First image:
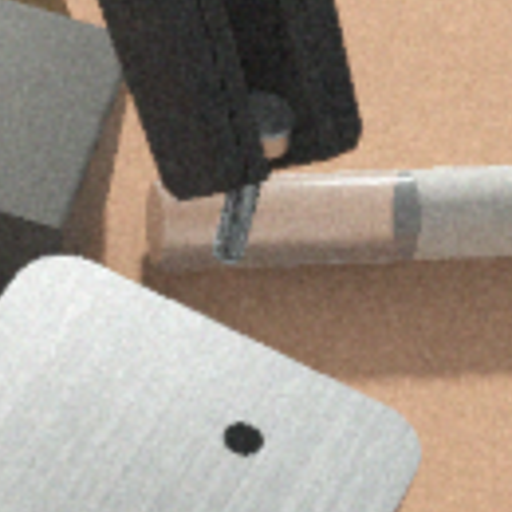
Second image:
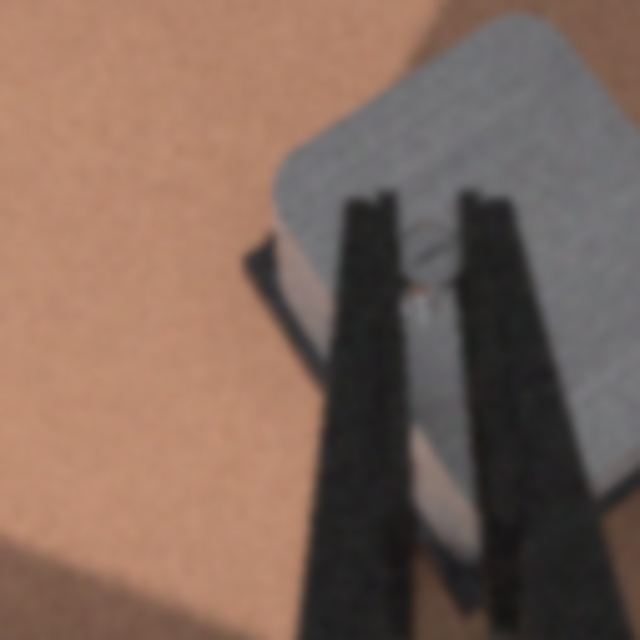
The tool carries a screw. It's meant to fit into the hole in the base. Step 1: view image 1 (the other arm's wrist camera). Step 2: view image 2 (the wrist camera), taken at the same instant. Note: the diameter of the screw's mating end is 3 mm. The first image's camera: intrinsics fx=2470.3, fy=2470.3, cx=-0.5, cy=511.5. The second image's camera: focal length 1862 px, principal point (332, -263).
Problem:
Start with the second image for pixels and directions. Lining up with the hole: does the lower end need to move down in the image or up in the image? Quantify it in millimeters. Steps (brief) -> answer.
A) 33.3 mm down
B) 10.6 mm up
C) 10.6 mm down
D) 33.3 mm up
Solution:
Lower end at (421, 308), hole at (425, 240)
Gap along the axis ≈ 15.1 mm
Pushed straight in, it lands at (415, 345)
Its miss has a component of 105.0 px down in the image
Scale that way ≈ 9.94 px/mm
Offset = 105.0 / 9.94 = 10.6 mm
Answer: B

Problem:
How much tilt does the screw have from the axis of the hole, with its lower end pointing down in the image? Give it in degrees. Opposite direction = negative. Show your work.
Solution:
Lower end at (421, 308)
10 mm back along its center line: (425, 280)
If it were straight, that would be at (425, 280)
The difference has a component of 0.0 px up in the image
At about 11.37 px/mm, that's 0.0 / 11.37 = 0.0 mm
Its top leans asin(0.0 / 10) = 0° that way
Answer: 0
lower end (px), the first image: (227, 252)
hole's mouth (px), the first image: (243, 438)
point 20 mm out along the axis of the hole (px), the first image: (283, 304)
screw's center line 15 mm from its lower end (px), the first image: (257, 139)
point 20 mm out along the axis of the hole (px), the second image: (435, 181)
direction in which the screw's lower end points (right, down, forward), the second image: [0.00, 0.51, 0.86]
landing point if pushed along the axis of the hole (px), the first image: (200, 353)

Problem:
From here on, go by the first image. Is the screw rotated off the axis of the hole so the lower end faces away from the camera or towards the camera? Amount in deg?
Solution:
0 degrees

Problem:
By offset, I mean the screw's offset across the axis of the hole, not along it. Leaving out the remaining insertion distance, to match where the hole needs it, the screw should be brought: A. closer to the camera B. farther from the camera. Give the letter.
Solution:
A
